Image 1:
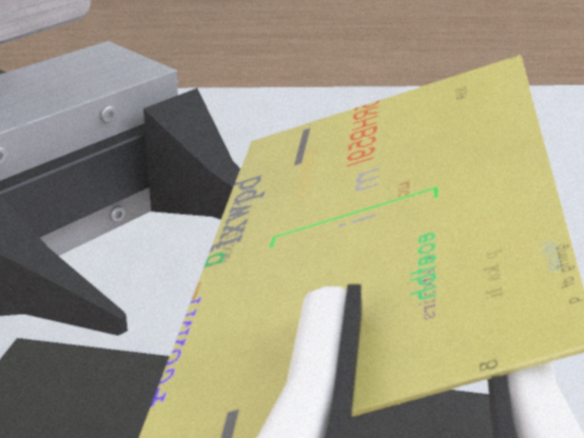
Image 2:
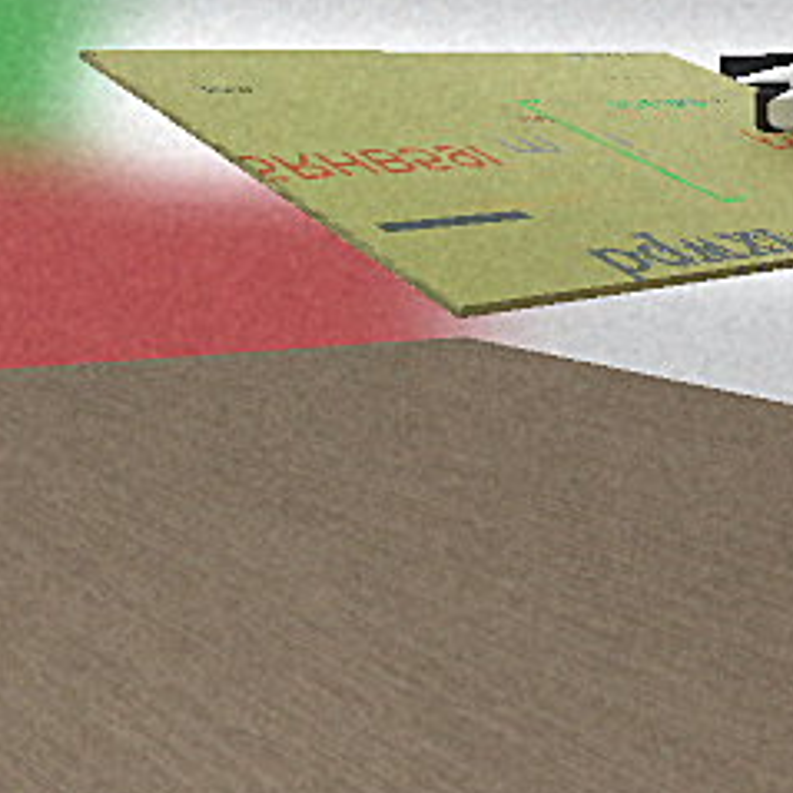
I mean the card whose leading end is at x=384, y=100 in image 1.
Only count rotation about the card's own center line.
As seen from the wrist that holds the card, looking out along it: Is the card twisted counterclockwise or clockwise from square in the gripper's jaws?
Counterclockwise
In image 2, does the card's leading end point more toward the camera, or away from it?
Toward
